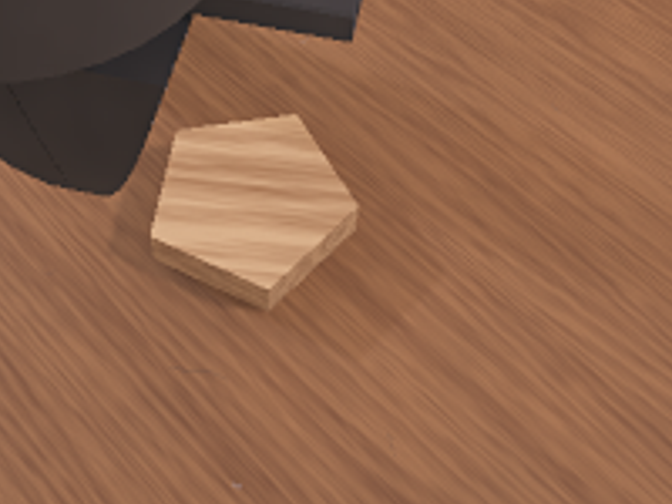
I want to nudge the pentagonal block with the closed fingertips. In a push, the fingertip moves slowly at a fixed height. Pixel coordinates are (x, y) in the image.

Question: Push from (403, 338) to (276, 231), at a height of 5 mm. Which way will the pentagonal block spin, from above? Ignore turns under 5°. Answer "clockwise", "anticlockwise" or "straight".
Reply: straight
